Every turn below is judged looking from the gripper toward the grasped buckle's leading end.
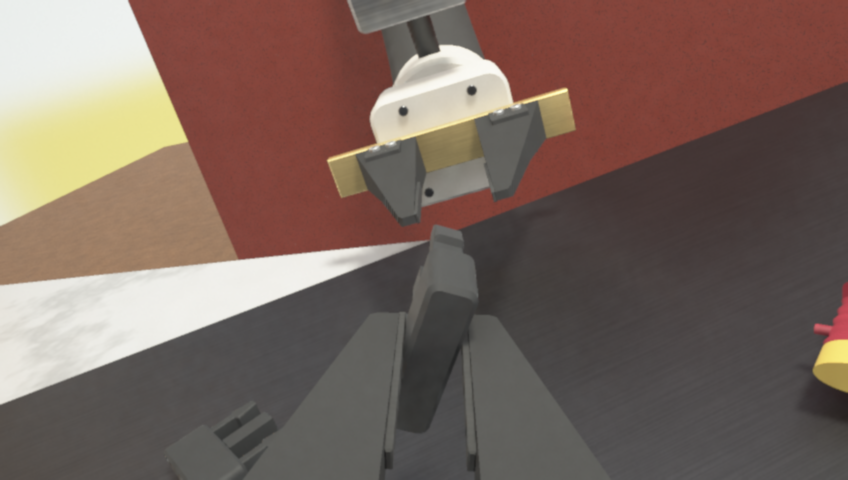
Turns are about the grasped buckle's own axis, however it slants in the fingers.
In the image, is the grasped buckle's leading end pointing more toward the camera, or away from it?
Away
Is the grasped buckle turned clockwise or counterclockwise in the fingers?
Clockwise
